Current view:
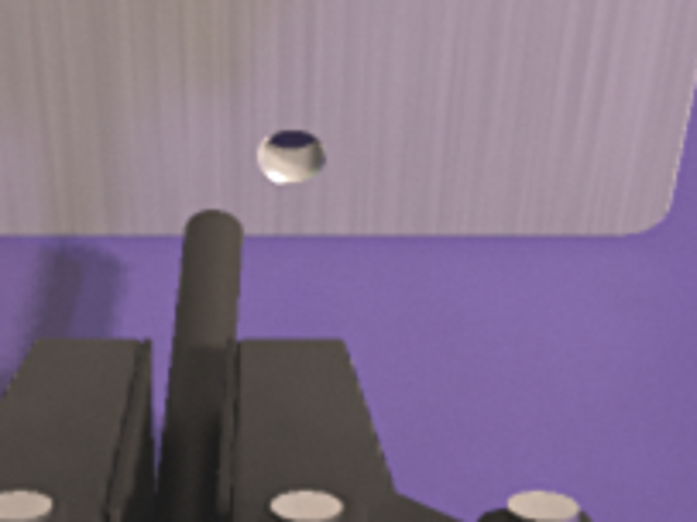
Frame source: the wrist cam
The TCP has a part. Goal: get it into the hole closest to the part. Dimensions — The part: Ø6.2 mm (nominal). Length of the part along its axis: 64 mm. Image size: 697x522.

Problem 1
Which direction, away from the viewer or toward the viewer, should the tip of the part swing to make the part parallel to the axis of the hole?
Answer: Toward

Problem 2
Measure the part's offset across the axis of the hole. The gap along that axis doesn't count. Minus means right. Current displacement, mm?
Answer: 8.3 mm

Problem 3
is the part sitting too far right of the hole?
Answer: no

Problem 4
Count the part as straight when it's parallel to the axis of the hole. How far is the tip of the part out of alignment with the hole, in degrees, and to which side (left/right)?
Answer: 2 degrees, right

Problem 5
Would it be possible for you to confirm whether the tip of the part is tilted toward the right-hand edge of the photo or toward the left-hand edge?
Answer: It is tilted toward the right-hand edge.

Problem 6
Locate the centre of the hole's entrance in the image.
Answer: (291, 156)

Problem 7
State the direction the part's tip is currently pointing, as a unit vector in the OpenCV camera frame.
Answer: [0.04, -0.61, 0.79]

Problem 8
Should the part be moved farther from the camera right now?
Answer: Yes

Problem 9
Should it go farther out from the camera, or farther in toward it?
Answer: Farther out from the camera, 1.1 mm.

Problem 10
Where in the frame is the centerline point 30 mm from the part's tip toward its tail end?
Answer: (194, 453)

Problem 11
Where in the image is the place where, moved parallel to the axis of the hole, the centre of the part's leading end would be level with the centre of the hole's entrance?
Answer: (216, 148)

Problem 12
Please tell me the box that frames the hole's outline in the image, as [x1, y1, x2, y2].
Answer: [261, 132, 322, 179]

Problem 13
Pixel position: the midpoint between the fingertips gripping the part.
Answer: (190, 451)

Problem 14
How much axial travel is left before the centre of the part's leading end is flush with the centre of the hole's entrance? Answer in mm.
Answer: 13.3 mm

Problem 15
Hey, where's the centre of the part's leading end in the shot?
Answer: (213, 232)

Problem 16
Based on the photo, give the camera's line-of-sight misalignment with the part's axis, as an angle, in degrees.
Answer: 41 degrees

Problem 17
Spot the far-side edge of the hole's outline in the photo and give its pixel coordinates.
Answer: (291, 179)

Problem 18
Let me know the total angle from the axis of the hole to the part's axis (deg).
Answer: 3 degrees

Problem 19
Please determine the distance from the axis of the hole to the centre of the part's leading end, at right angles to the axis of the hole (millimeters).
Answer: 8.4 mm
